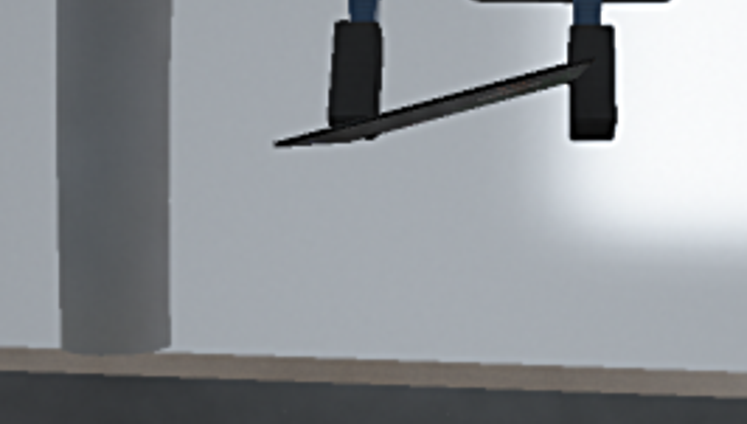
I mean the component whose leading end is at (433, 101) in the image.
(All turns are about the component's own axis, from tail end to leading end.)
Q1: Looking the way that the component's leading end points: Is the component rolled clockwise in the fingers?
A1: Yes
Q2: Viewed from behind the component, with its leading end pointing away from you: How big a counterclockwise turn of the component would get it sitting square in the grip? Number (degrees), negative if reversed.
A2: 16
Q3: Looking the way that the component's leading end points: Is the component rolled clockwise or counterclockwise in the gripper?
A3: Clockwise
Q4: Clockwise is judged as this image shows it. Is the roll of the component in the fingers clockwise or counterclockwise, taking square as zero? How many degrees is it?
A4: 16° counterclockwise
